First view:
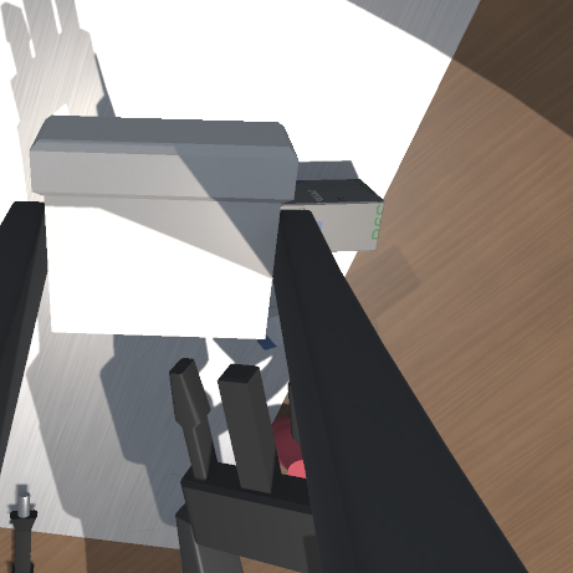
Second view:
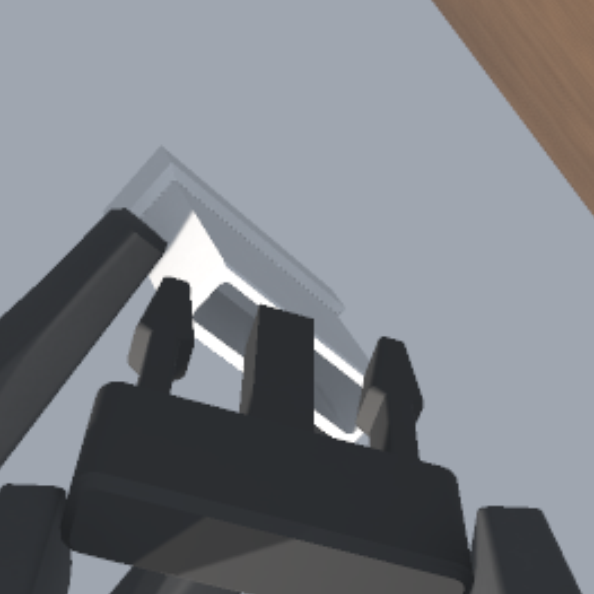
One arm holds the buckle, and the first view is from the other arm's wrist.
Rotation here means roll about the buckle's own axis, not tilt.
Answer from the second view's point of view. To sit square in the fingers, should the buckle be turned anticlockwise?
Yes
